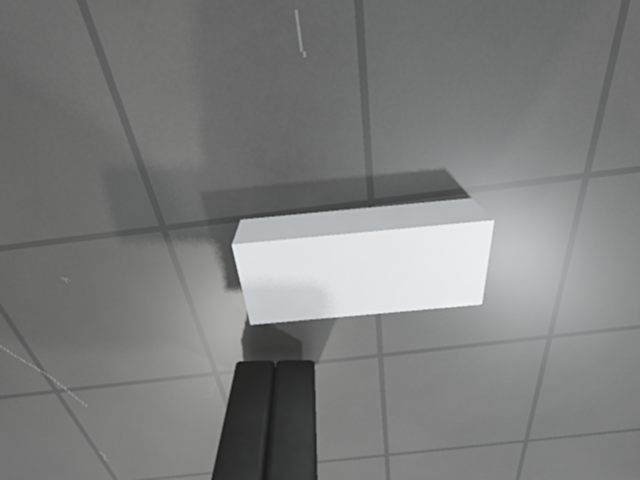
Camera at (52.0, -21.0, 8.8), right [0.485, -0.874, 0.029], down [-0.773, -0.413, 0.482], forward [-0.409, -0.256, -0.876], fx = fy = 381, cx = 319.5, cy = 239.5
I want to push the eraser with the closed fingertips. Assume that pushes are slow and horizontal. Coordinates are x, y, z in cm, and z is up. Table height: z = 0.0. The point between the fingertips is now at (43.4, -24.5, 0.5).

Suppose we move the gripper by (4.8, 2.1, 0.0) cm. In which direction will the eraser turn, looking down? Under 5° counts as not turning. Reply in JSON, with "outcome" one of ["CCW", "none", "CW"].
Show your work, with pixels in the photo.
The push goes from (276, 373) to (283, 219).
In the photo, it goes mostly up.
The center of mass is at (360, 261).
The push's line passes left of the center of mass.
Pushing up, left of the center of mass, turns it clockwise.
Answer: {"outcome": "CW"}
